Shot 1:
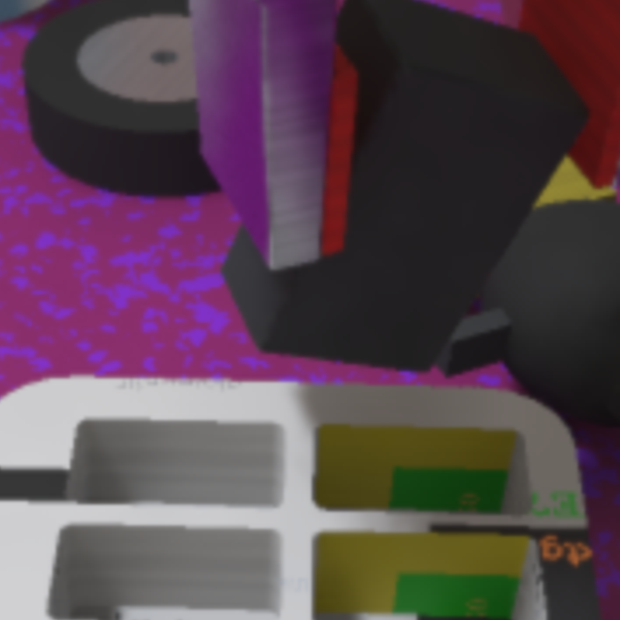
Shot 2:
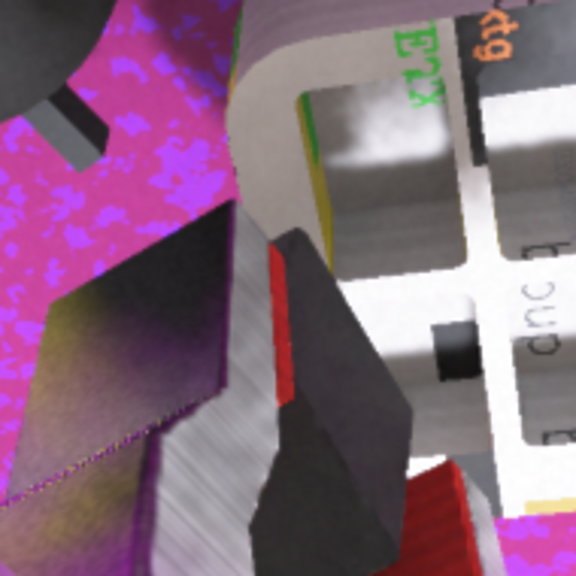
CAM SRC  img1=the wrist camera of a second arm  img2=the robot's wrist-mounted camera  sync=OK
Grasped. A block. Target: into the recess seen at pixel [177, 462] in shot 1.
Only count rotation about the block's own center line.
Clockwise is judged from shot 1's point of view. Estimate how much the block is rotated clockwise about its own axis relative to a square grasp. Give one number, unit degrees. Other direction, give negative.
+3
